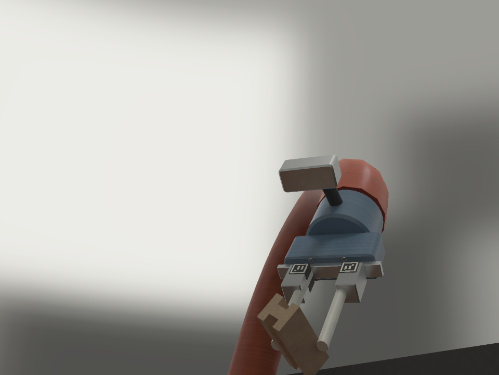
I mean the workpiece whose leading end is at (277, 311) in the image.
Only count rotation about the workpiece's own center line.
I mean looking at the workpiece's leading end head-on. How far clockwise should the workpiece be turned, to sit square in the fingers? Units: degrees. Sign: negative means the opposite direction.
-30
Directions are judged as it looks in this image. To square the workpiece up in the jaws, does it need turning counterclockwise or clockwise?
counterclockwise
